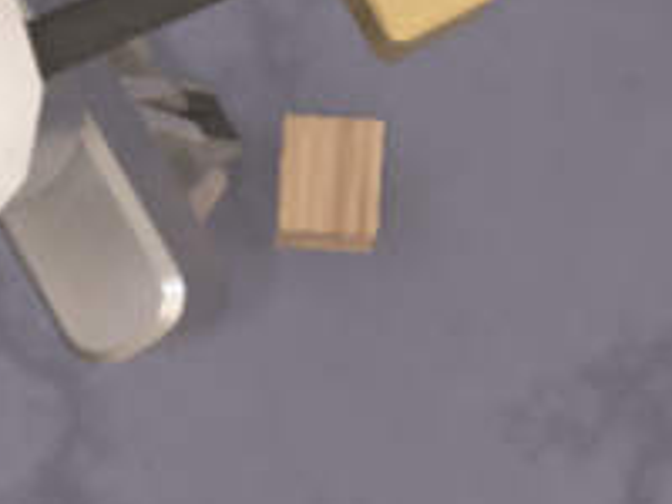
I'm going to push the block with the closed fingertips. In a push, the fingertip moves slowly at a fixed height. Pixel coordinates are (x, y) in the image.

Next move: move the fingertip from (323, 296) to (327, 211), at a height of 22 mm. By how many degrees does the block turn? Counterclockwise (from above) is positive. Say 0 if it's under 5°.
0
